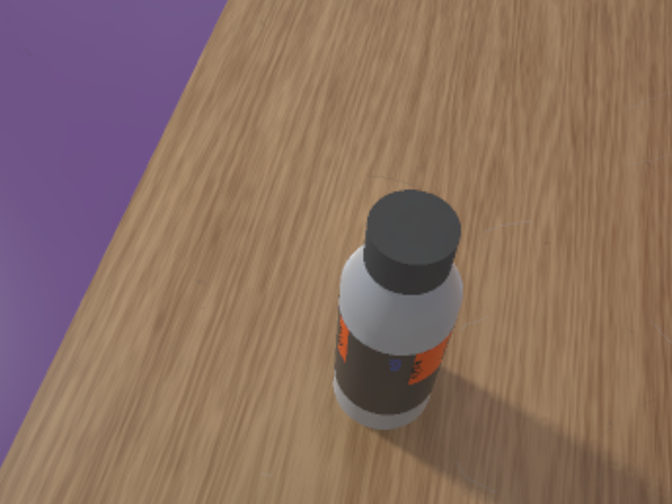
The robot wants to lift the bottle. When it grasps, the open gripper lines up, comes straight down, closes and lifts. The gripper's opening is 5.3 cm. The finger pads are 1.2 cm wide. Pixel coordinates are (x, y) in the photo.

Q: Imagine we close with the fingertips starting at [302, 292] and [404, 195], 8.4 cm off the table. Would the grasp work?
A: No.
